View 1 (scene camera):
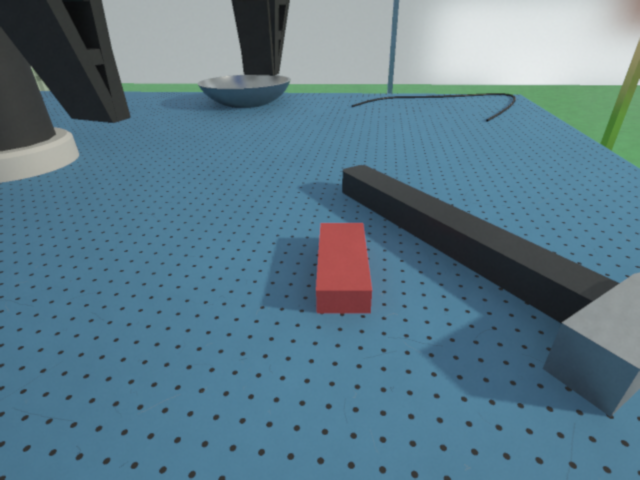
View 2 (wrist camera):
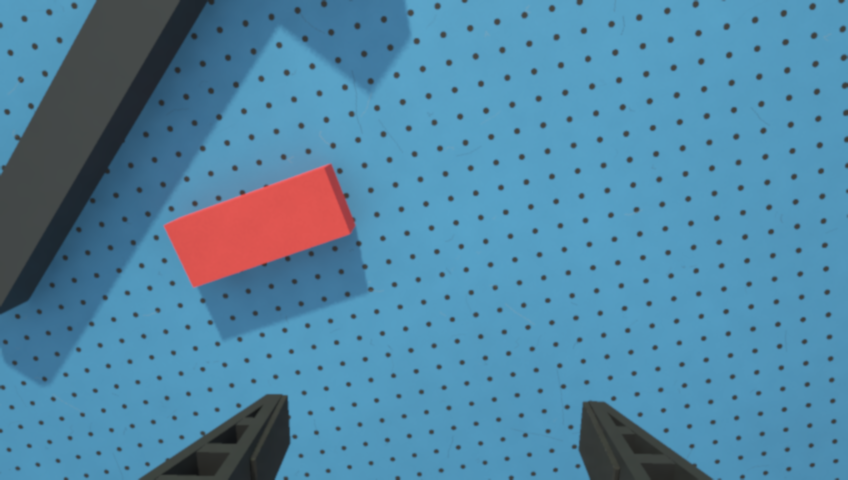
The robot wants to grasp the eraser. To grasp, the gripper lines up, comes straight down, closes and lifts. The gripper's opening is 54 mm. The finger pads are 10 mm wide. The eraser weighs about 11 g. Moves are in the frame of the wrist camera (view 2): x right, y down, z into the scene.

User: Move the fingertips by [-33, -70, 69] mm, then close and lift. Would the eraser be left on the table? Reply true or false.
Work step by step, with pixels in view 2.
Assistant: Open fingertips: [235, 120] and [409, 122]
Their height above the table: 6 mm
Way in: clear.
Between the pads: nothing. They close 8 mm to the side of it.
Answer: true

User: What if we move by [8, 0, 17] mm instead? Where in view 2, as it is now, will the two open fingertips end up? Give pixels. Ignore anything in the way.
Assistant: [346, 393] and [595, 398]

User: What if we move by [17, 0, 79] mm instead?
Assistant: [399, 341] and [564, 345]
